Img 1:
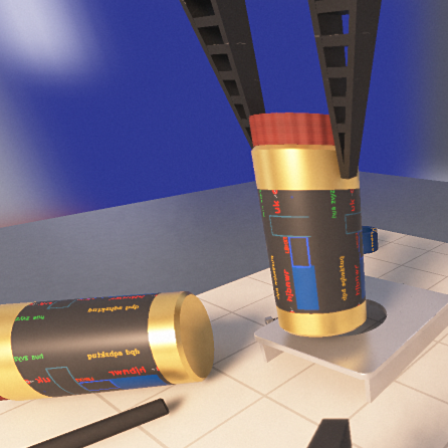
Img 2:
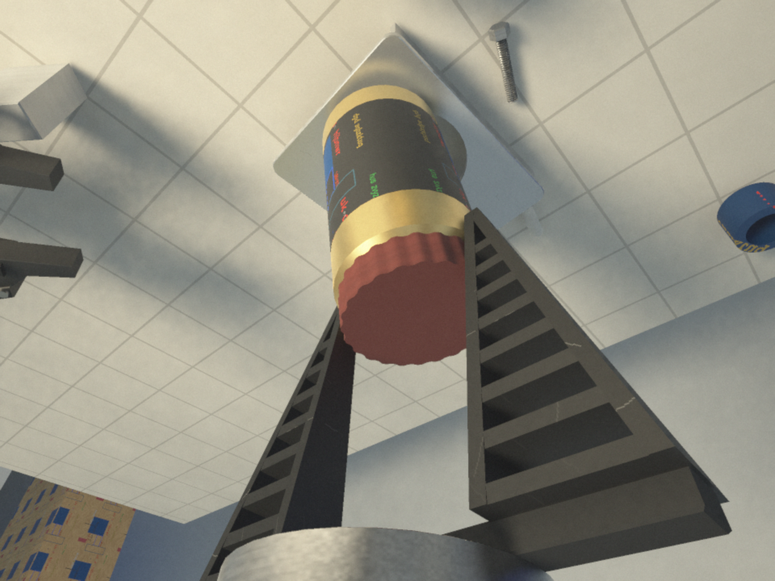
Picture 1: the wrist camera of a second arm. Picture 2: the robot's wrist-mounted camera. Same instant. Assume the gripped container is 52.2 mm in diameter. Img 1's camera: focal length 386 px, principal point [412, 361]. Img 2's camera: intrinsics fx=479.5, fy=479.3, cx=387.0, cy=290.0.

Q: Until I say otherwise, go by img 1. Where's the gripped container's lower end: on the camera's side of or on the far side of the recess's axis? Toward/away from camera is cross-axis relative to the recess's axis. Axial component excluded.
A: Camera's side
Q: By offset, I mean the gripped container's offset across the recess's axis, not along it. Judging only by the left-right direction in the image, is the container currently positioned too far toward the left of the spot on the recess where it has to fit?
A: Yes
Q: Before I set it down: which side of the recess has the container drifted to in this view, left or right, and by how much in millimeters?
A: Left, 14 millimeters
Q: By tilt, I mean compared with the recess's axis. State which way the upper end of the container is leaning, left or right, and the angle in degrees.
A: Right, 1.9 degrees
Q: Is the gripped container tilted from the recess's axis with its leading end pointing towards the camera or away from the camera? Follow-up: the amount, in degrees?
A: 8.4 deg towards
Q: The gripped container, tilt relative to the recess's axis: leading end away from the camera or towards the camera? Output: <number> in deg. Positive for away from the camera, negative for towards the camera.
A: -8.4
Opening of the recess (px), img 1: [346, 315]
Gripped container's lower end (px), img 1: [324, 321]
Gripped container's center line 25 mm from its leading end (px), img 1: [319, 281]
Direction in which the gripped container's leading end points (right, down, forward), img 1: [0.00, 0.90, 0.44]
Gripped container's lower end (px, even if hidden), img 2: [380, 140]
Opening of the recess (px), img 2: [411, 163]
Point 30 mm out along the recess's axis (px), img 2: [412, 199]
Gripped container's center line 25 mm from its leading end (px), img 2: [387, 171]
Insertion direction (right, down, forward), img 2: [0.02, -0.71, 0.70]
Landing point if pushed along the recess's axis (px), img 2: [380, 134]
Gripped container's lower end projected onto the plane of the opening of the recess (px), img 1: [325, 328]
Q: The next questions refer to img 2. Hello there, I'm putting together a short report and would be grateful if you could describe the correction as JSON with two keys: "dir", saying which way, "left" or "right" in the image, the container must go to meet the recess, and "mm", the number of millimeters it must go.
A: {"dir": "right", "mm": 15}
